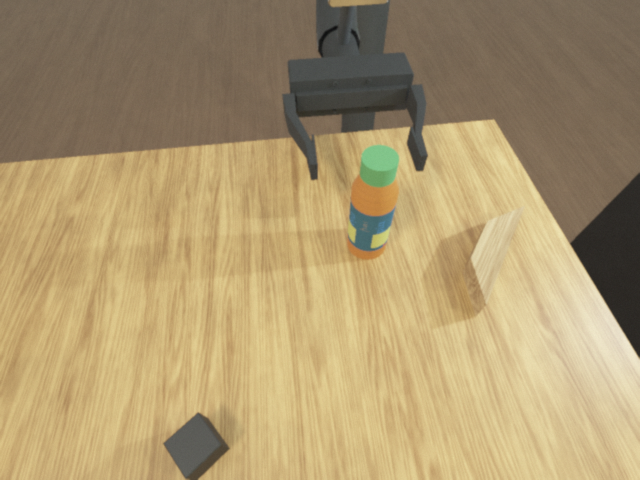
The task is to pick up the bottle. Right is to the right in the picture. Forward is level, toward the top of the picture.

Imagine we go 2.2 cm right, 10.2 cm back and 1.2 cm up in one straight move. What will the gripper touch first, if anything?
Nothing
